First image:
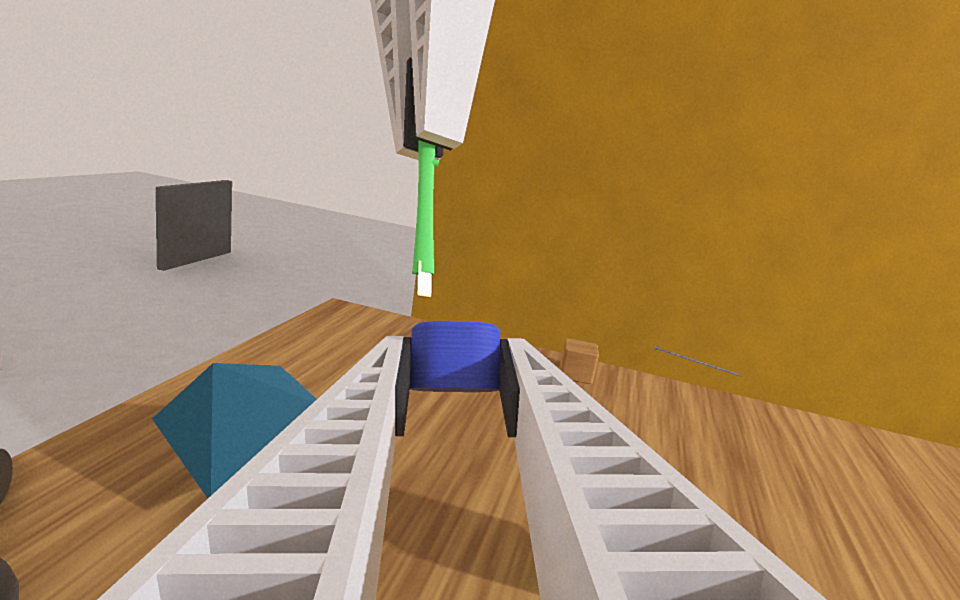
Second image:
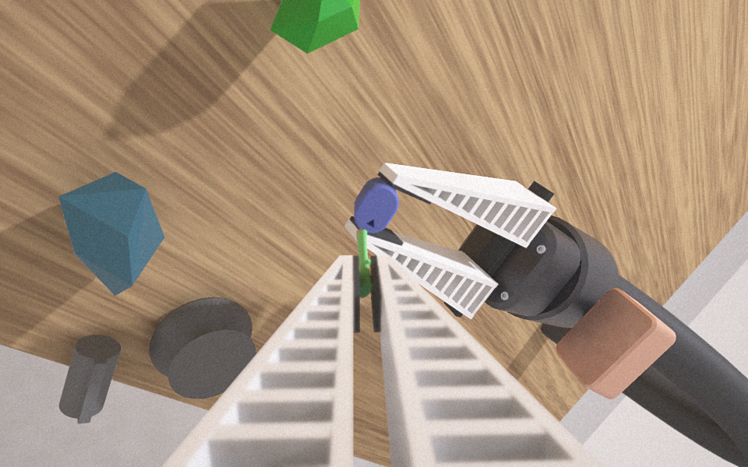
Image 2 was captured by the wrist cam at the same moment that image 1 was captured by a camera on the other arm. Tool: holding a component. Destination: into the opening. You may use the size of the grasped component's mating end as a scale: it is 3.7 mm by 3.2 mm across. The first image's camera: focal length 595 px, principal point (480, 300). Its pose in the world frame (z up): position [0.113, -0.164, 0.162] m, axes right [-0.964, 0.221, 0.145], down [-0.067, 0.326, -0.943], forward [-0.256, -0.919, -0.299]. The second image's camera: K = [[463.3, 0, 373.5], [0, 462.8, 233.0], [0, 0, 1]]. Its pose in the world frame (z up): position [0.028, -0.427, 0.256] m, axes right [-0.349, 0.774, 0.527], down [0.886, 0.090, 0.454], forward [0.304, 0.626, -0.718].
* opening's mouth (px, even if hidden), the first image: (430, 325)
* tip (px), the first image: (422, 296)
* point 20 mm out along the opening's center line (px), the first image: (433, 249)
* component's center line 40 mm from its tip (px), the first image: (426, 155)
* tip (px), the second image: (361, 230)
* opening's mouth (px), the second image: (371, 223)
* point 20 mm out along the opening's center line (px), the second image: (373, 240)
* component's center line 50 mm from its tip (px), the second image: (365, 284)
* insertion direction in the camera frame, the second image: [-0.05, -0.34, 0.94]
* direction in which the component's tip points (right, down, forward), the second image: [-0.05, -0.34, 0.94]
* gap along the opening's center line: 8.2 mm
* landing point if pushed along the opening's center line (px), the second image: (361, 224)
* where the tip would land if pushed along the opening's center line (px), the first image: (421, 327)
